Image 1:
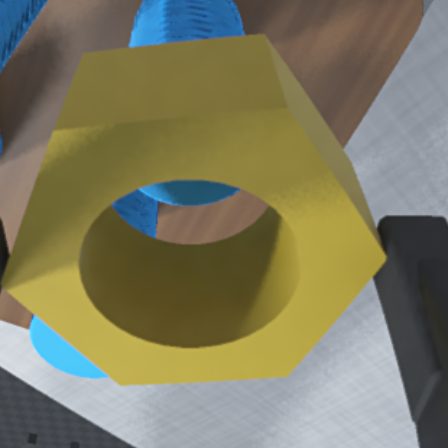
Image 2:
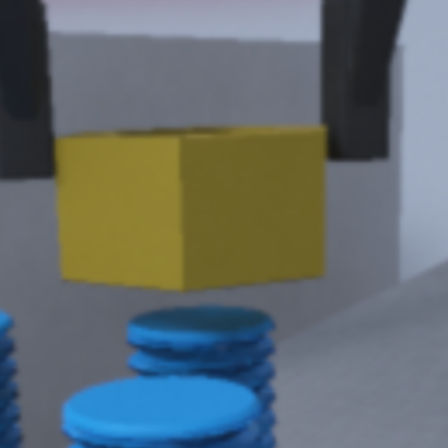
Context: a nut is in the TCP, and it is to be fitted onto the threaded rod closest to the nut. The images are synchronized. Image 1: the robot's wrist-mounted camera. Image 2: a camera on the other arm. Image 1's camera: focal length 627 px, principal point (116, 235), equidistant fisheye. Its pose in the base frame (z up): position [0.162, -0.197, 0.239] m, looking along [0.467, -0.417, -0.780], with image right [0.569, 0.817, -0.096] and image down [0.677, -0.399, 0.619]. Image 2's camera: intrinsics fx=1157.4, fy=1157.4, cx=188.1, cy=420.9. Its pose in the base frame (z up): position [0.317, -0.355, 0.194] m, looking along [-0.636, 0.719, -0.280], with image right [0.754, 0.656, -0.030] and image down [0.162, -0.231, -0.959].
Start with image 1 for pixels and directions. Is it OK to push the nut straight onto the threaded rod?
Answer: Yes. It's lined up and straight, so guide it straight on.
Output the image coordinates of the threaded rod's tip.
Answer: (189, 145)
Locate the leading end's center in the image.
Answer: (190, 173)
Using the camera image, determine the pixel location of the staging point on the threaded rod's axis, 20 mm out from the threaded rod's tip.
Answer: (189, 228)
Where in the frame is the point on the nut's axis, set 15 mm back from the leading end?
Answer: (190, 242)
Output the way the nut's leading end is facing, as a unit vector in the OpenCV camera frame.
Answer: [0.10, -0.62, 0.78]
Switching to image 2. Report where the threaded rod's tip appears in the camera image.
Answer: (200, 318)
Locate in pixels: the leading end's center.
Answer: (199, 267)
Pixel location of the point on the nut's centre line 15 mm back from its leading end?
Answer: (196, 168)
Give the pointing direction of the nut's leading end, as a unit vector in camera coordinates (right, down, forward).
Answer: [0.03, 0.96, 0.28]
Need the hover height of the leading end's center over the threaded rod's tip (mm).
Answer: 8
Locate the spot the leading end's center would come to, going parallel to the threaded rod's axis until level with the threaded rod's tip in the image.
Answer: (200, 318)
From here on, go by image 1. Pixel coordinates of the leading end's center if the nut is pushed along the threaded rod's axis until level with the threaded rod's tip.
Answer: (190, 144)
